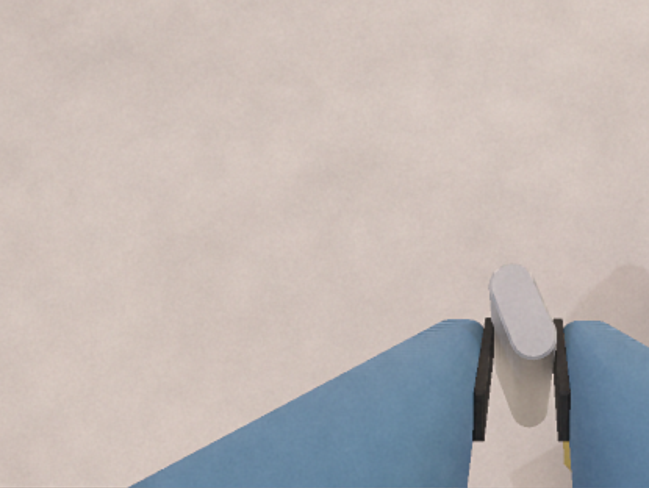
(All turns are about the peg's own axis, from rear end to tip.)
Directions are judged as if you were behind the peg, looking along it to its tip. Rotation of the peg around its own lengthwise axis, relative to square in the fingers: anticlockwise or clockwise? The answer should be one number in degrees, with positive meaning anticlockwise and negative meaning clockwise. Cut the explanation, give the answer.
+23.6
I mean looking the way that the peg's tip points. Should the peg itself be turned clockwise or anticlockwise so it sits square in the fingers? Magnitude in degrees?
clockwise, 23.6°
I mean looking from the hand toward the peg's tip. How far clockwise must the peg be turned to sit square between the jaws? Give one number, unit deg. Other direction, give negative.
+23.6
